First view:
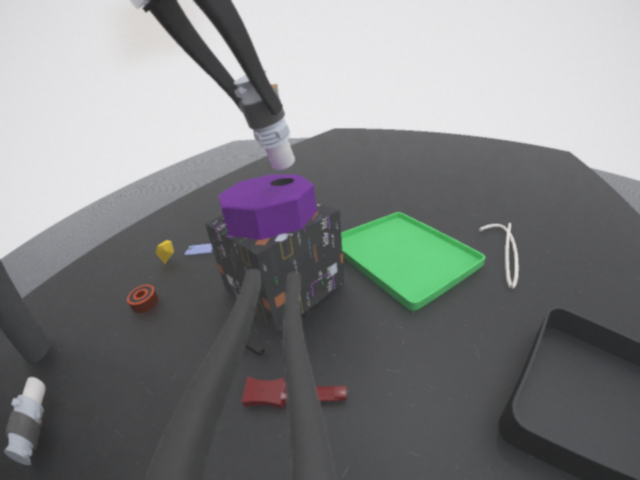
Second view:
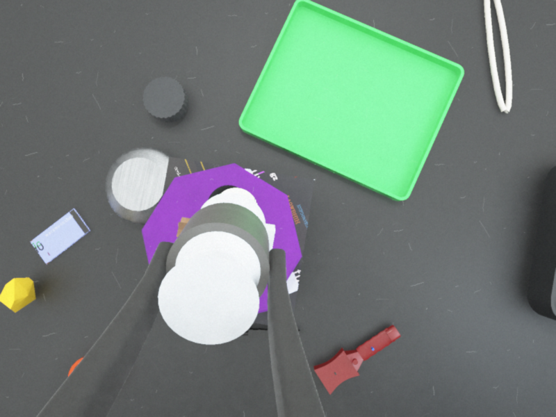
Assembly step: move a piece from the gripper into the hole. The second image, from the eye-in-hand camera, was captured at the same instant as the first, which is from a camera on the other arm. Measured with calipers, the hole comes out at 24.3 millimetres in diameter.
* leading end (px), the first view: (283, 163)

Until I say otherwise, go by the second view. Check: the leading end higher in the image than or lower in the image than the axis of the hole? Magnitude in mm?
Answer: lower, 2.4 mm

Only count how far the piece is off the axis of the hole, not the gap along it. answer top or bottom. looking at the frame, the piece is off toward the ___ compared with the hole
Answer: bottom
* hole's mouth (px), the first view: (282, 181)
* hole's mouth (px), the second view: (228, 206)
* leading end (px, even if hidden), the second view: (236, 208)

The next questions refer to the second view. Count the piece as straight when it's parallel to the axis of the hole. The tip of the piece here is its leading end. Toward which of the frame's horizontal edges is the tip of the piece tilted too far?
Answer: Toward the top edge

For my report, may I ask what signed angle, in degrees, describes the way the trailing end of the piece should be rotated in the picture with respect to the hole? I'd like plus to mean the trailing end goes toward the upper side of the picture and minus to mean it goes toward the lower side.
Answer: +20°
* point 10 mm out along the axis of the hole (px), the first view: (280, 172)

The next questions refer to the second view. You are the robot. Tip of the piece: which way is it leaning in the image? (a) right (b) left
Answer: b

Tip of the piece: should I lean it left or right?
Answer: Right.
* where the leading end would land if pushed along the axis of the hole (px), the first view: (286, 183)
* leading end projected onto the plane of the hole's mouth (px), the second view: (241, 210)
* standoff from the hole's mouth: 20.2 mm
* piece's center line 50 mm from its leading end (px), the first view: (265, 116)
